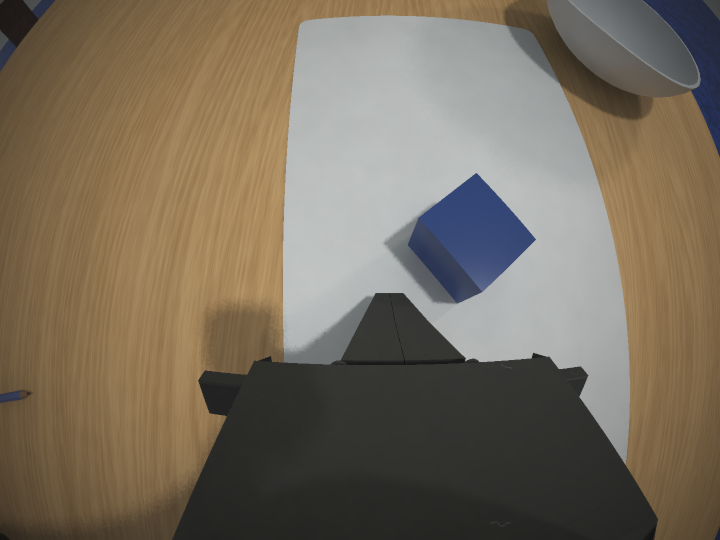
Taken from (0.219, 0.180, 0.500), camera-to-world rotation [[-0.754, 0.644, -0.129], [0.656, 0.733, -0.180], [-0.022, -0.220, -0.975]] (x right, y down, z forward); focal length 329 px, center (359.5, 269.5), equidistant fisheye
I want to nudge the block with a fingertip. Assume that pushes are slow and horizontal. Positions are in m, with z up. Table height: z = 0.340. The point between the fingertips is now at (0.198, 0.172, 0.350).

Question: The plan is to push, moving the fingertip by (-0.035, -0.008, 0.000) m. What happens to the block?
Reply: It slides, and turns clockwise by about 20° (seen from above).

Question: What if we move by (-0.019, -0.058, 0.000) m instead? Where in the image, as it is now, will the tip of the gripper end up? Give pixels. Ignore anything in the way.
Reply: (339, 189)

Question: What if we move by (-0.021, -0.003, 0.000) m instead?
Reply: (417, 266)
